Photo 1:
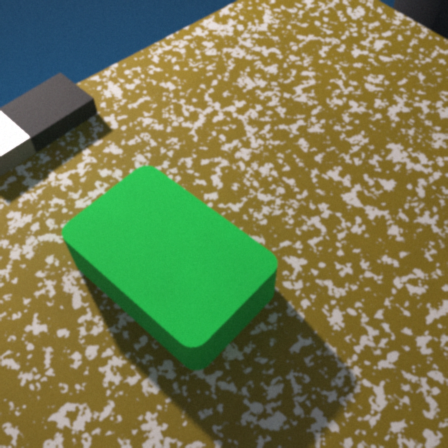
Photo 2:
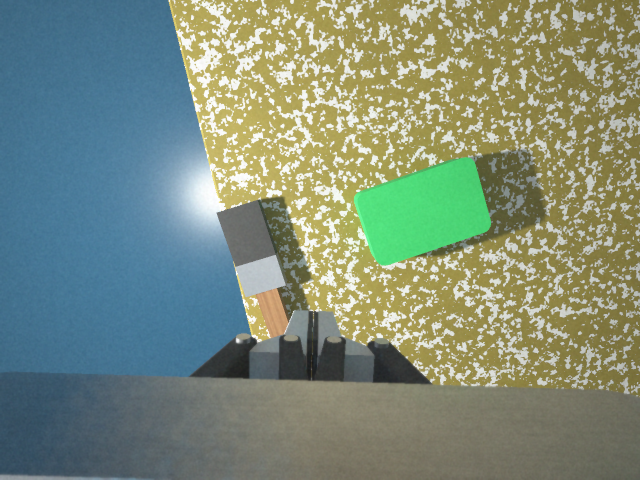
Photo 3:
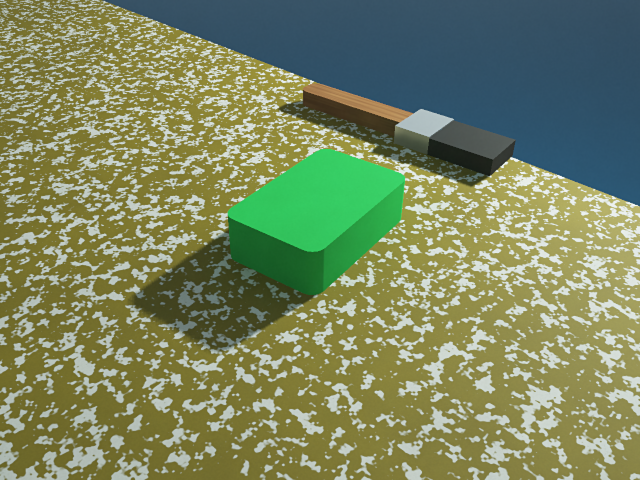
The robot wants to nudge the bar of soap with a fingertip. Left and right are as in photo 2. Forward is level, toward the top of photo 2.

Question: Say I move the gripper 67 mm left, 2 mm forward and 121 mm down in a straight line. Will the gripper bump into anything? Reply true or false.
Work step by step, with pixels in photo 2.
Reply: Path of the gripper's tip: (312, 331) to (224, 260)
Height above the table: 152 mm to 31 mm
Nothing is in the way.
Answer: false
